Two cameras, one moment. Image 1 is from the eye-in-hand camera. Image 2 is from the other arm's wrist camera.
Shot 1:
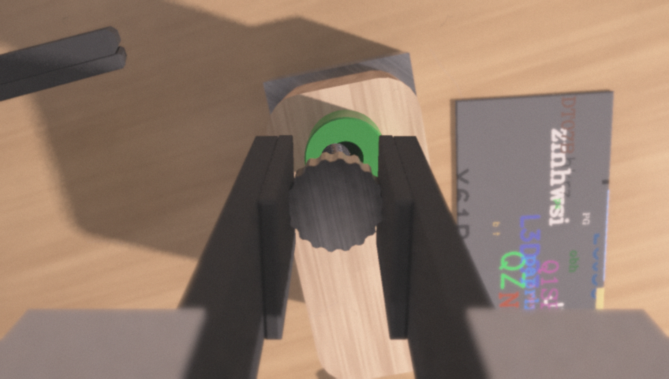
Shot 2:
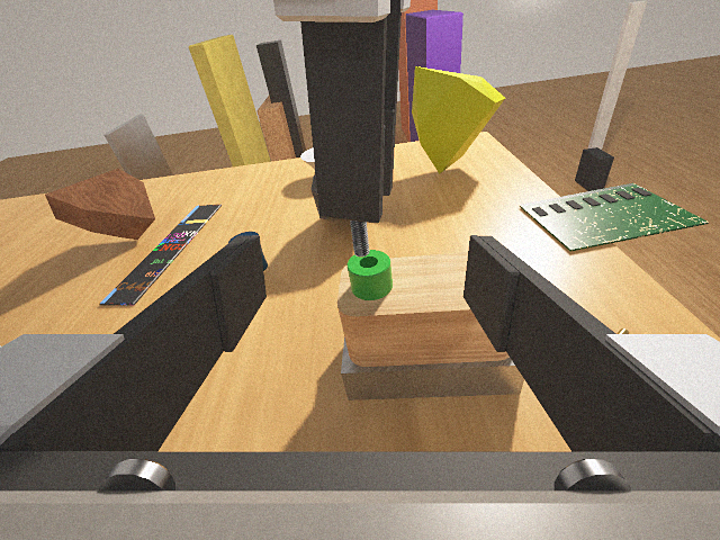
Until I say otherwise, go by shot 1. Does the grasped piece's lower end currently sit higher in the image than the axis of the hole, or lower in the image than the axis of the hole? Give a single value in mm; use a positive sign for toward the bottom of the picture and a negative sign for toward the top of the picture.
-1.5
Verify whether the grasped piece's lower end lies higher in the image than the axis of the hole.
Yes
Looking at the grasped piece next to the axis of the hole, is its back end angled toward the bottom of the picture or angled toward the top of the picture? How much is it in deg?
Down, 2°
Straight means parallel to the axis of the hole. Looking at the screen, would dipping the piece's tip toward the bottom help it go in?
Yes
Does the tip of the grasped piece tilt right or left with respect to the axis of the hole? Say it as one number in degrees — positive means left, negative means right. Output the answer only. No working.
1
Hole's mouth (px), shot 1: (345,158)
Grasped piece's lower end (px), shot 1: (335,157)
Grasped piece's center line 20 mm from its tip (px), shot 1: (335,183)
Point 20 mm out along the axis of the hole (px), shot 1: (346,180)
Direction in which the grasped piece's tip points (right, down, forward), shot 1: [0.00, -0.27, 0.96]
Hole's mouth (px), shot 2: (368,262)
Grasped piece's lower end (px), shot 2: (361,252)
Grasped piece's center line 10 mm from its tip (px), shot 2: (359,230)
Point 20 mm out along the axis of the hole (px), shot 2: (362,218)
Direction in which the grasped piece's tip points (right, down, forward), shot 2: [0.09, 0.79, 0.61]
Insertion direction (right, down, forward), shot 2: [0.12, 0.78, 0.61]
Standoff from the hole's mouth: 5.9 mm
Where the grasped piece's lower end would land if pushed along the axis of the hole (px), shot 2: (363,265)
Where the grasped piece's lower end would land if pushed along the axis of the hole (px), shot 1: (335,151)
